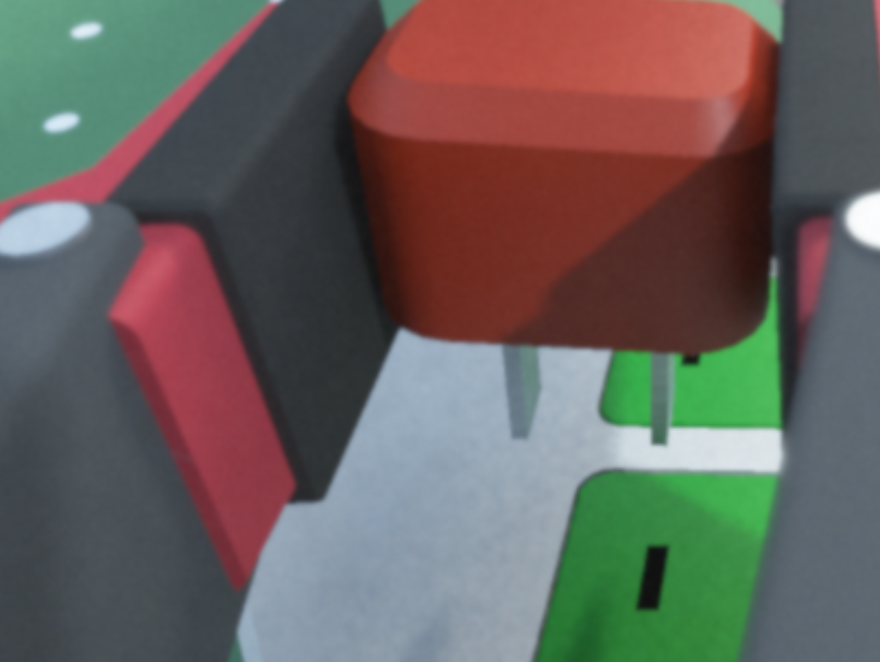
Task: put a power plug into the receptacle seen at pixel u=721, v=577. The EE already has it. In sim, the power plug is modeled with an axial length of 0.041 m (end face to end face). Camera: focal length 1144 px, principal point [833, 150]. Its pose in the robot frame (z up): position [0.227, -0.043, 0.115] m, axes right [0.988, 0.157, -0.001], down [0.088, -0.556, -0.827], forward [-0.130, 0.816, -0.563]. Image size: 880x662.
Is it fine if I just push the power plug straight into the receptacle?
Not yet. Tilt the power plug's top 5° left, pivoting on its tip. Roll it 2° clockwise, as seen from its top. Shift the power plug 10 mm right and 13 mm towards the camera. Then push it straight in.
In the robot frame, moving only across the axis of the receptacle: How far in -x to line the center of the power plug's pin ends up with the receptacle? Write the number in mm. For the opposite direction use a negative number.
-14
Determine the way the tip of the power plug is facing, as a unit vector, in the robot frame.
[-0.09, -0.01, -1.00]
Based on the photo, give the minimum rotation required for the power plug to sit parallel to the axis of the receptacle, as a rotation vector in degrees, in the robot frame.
[1, -5, 0]
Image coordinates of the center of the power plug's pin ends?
[595, 419]
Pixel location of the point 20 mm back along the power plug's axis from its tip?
[588, 255]
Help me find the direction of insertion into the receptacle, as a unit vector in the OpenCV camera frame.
[0.00, 0.83, 0.56]
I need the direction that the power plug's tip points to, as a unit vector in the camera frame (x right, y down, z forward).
[-0.09, 0.82, 0.56]
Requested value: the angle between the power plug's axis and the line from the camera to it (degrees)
42
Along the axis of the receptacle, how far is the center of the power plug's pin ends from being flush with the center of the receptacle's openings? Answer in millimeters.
10 mm
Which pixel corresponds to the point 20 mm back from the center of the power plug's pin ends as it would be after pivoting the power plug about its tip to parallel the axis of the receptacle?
[567, 254]
